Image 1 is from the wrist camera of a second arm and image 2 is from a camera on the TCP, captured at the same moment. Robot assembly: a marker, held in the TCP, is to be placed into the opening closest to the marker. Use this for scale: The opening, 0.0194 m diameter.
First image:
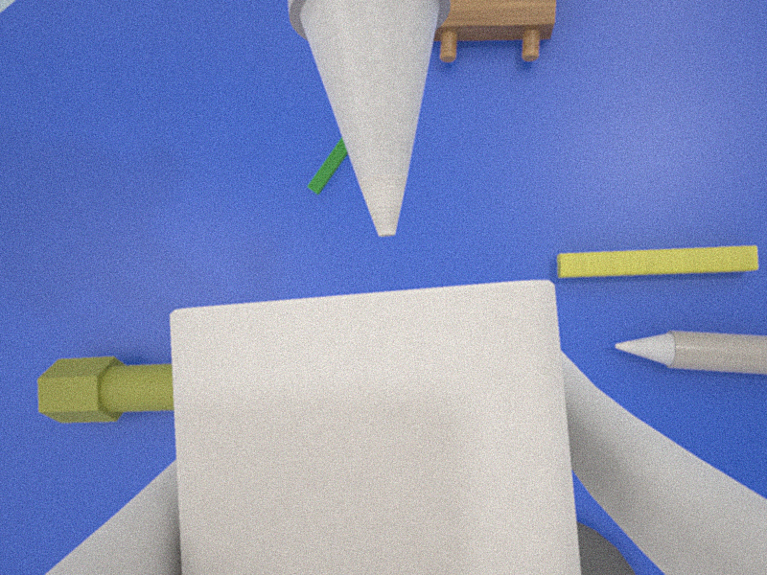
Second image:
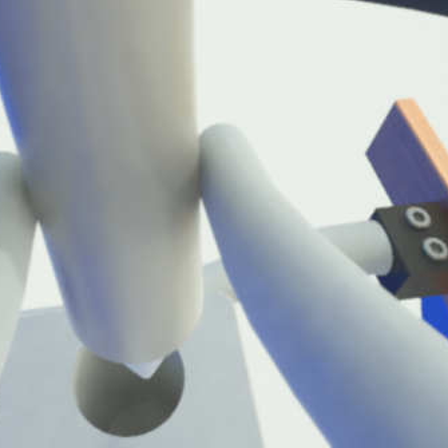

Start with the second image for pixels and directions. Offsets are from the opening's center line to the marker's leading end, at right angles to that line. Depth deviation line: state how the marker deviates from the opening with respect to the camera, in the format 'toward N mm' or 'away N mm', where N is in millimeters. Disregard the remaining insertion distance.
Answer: toward 3 mm
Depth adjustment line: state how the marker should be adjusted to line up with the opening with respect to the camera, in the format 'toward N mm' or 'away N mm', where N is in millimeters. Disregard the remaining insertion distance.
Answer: away 3 mm
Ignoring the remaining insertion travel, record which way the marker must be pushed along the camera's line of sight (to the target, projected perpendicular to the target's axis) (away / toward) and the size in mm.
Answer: Away, 3 mm
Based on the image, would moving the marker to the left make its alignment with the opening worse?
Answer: No
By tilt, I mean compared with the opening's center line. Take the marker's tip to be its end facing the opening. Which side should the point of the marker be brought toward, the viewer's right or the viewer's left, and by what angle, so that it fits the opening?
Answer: The viewer's right, 2°
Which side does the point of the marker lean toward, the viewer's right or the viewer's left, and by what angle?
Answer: The viewer's left, 2°
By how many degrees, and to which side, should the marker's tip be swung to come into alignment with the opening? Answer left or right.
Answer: 2 degrees, right
